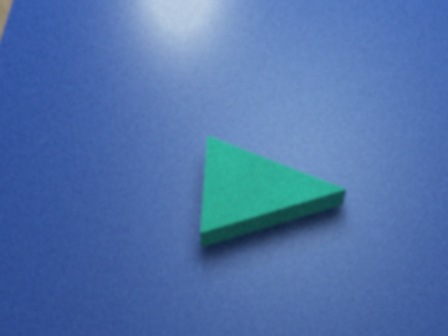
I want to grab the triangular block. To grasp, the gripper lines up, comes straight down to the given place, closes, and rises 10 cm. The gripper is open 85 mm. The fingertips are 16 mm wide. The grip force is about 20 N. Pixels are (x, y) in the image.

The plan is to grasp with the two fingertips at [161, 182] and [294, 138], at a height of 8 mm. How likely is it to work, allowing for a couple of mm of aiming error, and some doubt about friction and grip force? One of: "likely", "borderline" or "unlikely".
borderline
